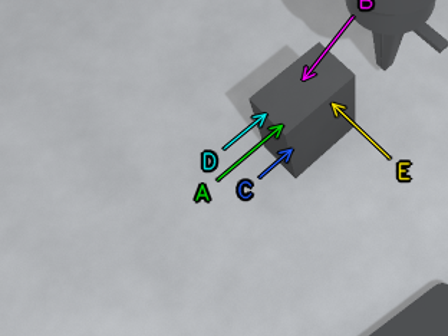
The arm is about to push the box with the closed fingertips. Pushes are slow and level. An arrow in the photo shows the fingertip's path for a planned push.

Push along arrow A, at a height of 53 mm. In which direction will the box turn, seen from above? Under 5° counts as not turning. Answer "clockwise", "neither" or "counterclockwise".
neither
